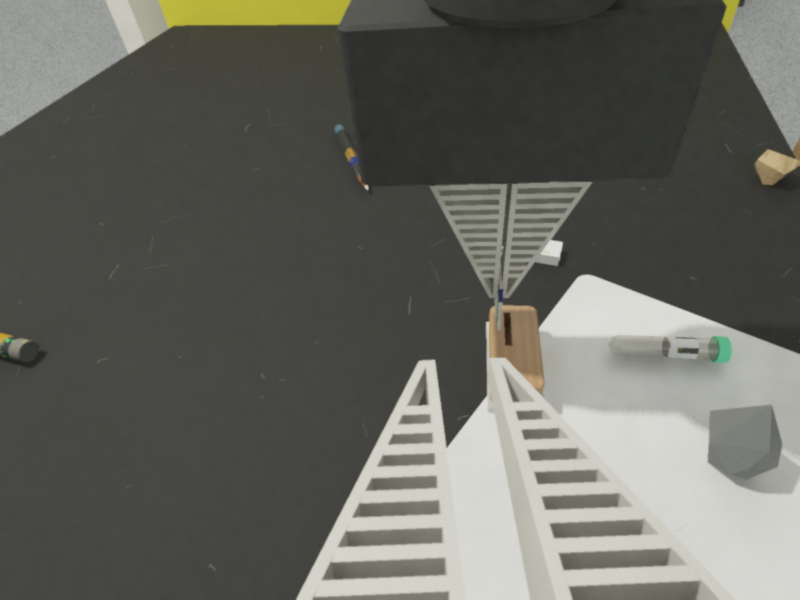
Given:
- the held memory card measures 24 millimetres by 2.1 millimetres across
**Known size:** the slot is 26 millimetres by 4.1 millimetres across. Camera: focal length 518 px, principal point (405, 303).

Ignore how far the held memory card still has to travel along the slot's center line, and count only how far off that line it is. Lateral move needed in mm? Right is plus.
6.6 mm
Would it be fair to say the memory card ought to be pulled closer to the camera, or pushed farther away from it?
pulled
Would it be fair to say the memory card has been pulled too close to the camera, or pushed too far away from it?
pushed
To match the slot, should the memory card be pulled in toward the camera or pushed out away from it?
Pulled in
